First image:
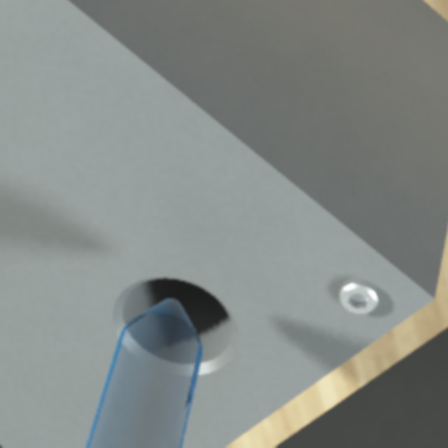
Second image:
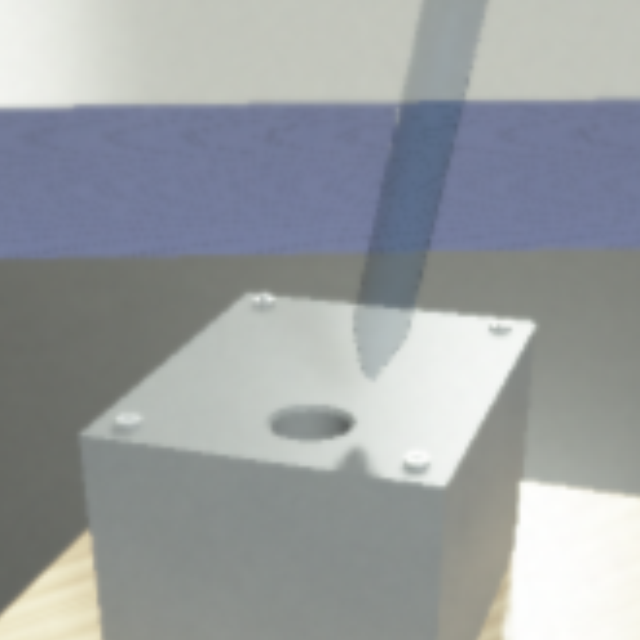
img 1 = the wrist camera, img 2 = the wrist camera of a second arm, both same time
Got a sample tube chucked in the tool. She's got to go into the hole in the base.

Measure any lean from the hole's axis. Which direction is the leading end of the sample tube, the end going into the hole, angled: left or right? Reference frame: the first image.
left
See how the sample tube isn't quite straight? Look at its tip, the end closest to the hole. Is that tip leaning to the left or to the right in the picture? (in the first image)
Left
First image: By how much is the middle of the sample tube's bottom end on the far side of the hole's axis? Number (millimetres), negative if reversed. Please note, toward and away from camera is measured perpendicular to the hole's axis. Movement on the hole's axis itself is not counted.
-9.2
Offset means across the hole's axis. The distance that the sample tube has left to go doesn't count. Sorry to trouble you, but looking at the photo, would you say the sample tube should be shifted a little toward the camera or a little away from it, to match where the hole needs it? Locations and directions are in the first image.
away
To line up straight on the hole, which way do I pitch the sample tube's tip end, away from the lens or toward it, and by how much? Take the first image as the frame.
Toward the lens, 11°
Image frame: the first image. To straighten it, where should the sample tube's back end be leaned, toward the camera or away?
It should be leaned away from the camera.
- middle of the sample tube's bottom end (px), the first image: (171, 307)
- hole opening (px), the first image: (175, 327)
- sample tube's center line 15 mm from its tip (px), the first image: (148, 392)
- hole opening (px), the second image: (310, 422)
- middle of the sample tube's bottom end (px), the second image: (369, 376)
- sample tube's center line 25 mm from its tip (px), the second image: (405, 217)
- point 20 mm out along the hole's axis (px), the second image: (309, 296)
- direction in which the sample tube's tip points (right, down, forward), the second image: [-0.19, 0.83, 0.53]
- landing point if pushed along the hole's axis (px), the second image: (368, 416)
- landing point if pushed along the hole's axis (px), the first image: (187, 265)
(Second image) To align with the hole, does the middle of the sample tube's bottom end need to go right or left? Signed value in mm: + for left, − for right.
9.0
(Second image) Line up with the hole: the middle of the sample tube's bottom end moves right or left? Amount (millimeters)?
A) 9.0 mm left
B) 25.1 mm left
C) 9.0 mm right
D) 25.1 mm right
A
